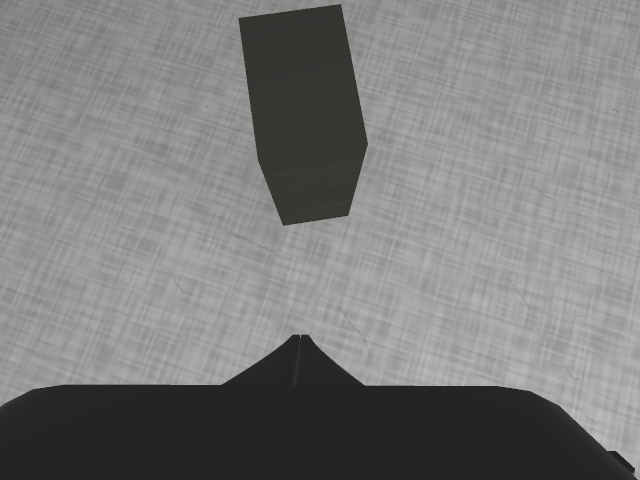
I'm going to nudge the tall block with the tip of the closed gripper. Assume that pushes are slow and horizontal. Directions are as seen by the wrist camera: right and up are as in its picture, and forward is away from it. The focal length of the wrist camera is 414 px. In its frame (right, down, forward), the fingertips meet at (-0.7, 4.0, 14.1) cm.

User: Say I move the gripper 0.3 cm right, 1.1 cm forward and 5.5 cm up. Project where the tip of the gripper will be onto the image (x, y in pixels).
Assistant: (309, 200)

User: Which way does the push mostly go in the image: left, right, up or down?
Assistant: up

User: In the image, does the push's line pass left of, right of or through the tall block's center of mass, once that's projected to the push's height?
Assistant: Through it

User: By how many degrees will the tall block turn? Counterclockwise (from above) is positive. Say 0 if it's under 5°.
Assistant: 0

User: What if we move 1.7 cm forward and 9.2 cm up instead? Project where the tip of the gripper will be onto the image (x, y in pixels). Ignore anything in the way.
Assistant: (302, 104)

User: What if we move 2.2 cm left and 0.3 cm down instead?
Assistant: (236, 368)

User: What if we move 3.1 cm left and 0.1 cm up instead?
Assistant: (209, 356)
